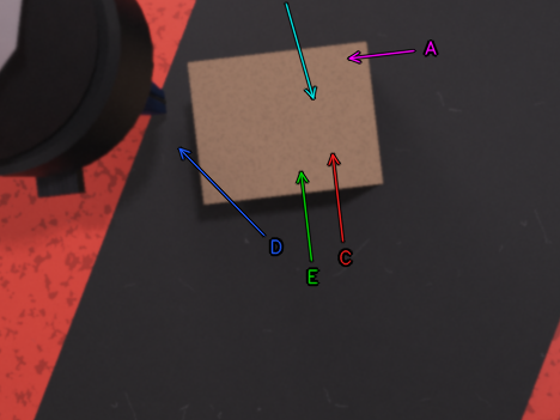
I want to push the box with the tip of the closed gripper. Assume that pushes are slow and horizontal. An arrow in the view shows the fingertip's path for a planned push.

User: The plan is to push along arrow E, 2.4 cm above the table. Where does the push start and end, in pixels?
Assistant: From (311, 260) to (301, 172)

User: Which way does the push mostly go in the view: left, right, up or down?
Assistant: up

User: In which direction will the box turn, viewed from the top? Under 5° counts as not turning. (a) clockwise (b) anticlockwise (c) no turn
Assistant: c
